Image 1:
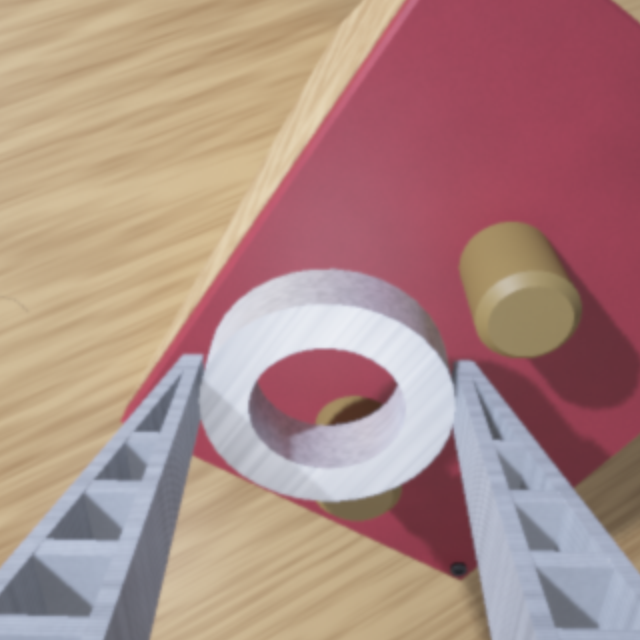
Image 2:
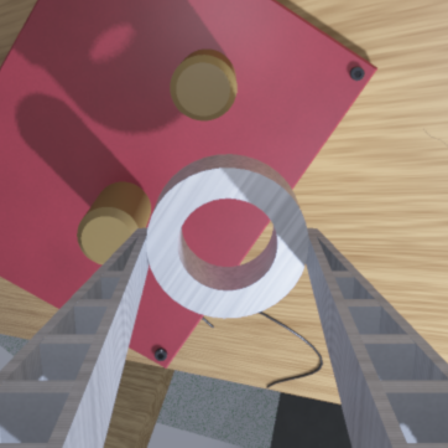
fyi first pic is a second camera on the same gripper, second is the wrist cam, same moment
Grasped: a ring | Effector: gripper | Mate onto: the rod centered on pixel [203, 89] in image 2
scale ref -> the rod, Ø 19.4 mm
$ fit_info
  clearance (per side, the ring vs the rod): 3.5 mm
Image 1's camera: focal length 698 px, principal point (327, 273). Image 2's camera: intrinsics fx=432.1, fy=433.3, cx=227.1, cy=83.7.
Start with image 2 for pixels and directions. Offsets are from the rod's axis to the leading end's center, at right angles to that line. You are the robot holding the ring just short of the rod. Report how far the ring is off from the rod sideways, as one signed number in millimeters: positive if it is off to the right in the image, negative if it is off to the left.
+10 mm
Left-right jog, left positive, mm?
10 mm
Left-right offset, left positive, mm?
-10 mm
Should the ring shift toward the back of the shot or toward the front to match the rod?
Toward the front
